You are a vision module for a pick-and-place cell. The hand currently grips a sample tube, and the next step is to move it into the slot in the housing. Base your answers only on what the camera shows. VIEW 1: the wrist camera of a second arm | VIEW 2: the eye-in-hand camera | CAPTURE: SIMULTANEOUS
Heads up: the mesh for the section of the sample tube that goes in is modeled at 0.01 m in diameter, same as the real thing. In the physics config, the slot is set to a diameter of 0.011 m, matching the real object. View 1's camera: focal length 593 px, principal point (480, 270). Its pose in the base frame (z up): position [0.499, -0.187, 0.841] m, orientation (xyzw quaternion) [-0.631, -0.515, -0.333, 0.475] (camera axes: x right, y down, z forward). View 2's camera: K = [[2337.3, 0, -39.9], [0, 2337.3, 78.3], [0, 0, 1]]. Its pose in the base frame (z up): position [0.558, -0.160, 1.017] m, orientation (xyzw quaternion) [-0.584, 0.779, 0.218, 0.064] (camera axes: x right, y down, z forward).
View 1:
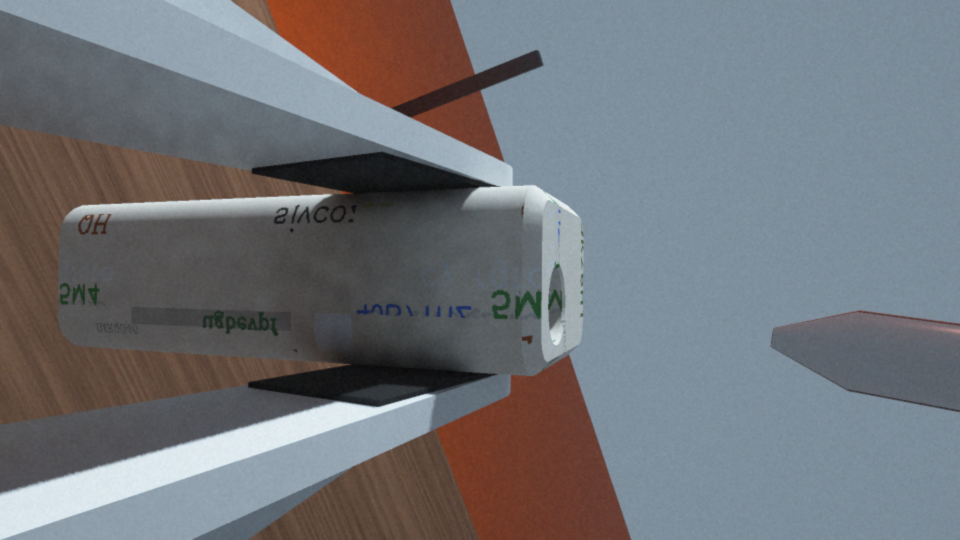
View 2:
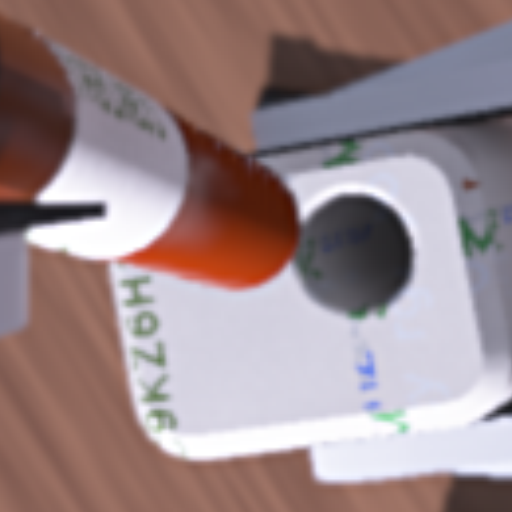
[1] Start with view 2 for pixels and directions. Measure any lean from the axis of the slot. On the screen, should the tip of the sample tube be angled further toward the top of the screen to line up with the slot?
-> Yes
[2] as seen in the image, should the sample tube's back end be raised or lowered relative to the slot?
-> it should be lowered.
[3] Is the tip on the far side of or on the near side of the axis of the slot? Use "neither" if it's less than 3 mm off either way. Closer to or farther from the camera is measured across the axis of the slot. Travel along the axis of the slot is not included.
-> neither
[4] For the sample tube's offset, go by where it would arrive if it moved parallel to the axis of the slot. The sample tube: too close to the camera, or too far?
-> Too close
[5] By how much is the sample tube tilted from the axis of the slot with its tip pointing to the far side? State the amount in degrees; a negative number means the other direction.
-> 9
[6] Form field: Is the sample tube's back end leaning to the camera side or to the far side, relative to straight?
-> The back end leans 9° to the camera side.
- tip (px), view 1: (771, 337)
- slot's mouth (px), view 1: (557, 304)
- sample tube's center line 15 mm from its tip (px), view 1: (913, 360)
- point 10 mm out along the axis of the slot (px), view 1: (627, 306)
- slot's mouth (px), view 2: (353, 251)
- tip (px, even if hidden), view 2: (257, 233)
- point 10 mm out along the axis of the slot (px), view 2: (321, 260)
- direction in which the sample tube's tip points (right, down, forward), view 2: [0.30, 0.14, 0.94]
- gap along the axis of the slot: 28.3 mm
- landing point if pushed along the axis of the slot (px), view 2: (354, 210)
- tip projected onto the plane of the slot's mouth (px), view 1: (555, 329)
